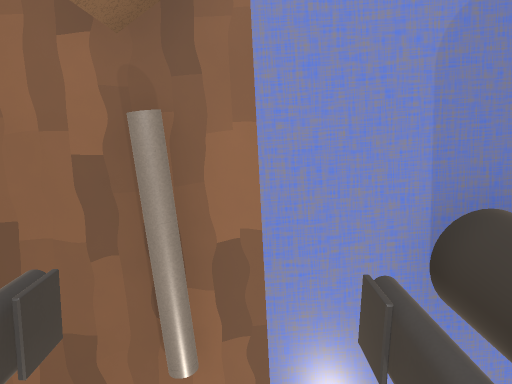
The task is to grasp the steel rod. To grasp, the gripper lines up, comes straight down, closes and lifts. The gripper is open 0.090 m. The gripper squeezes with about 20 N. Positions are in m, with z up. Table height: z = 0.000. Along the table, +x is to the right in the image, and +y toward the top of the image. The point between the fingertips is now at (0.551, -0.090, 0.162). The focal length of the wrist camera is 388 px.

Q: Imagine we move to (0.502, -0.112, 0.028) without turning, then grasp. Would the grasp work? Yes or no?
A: No

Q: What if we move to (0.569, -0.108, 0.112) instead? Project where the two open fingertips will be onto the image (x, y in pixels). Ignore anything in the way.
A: (161, 289) and (366, 292)

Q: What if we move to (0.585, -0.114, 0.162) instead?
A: (179, 372) and (465, 376)

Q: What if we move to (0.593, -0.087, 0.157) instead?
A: (205, 287) and (489, 291)
